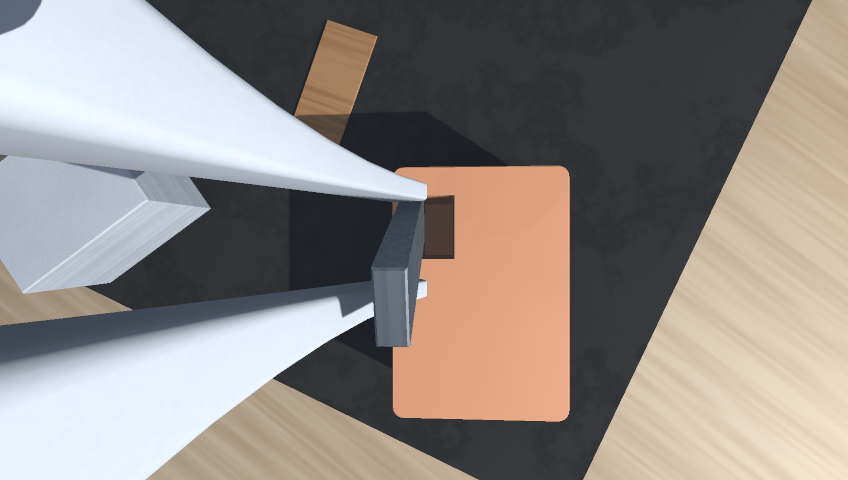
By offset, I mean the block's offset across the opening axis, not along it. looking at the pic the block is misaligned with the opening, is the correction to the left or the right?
to the right

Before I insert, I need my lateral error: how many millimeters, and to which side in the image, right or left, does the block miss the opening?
7 mm, left

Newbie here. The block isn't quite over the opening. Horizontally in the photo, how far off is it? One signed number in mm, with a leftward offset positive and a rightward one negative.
+7 mm

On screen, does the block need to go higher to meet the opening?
No

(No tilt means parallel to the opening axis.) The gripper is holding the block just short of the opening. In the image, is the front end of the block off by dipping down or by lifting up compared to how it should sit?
up

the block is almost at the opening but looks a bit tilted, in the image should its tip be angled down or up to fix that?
its tip should be angled down.

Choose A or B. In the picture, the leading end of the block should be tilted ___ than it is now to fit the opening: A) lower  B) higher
A
